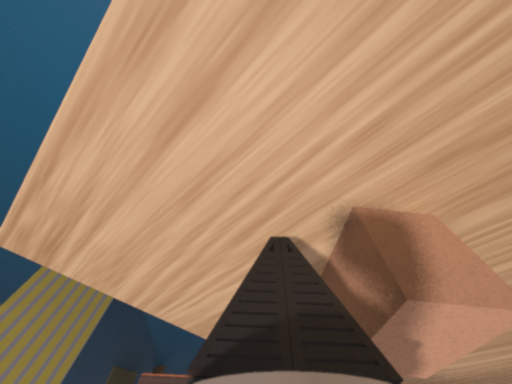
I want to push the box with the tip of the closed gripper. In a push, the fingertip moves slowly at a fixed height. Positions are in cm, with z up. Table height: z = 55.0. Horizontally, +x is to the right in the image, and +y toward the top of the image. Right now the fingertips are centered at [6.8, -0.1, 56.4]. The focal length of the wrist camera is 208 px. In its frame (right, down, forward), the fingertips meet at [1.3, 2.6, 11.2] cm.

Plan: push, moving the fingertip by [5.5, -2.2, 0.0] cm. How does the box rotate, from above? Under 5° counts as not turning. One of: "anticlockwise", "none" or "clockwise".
none
